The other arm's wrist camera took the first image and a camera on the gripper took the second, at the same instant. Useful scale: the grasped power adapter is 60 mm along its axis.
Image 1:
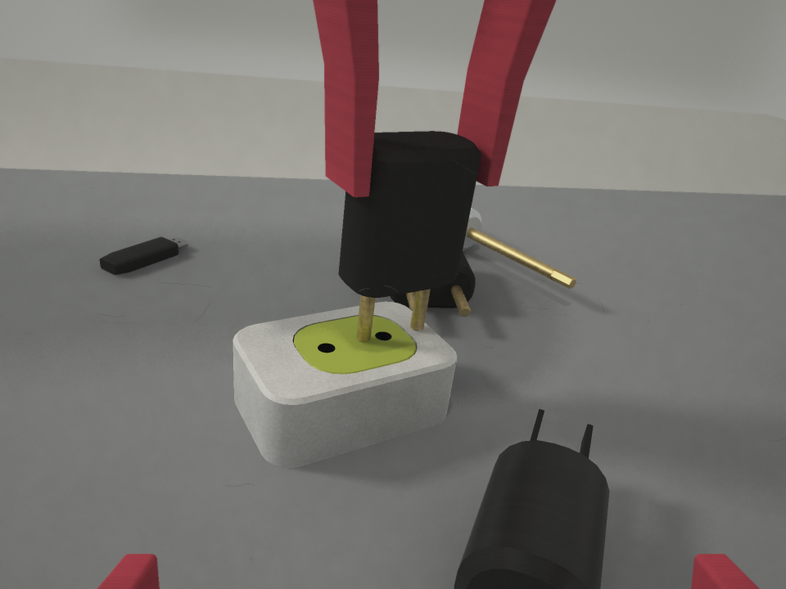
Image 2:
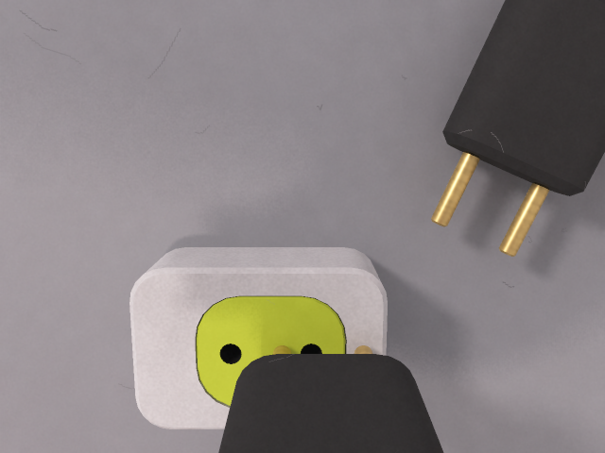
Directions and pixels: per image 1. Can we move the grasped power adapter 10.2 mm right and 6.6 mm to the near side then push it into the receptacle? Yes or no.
No. That move goes the wrong way. Shift the grasped power adapter 10.2 mm left and 6.6 mm to the near side. Then push it straight in.
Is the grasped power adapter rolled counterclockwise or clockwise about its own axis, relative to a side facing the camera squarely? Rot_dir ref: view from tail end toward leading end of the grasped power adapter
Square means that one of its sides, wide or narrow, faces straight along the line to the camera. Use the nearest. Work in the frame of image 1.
counterclockwise
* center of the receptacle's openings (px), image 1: (355, 341)
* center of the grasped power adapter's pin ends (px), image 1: (390, 333)
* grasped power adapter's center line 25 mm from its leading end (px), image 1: (400, 261)
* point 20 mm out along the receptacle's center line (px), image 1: (361, 282)
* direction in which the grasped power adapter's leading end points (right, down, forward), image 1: [-0.12, 0.86, 0.50]
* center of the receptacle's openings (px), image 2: (271, 353)
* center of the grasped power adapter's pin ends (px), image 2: (322, 353)
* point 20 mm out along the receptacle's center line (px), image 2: (264, 395)
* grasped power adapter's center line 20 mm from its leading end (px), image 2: (325, 397)
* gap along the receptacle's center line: 0.2 mm
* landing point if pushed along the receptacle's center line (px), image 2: (322, 352)
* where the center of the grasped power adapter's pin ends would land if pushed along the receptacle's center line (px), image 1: (390, 333)
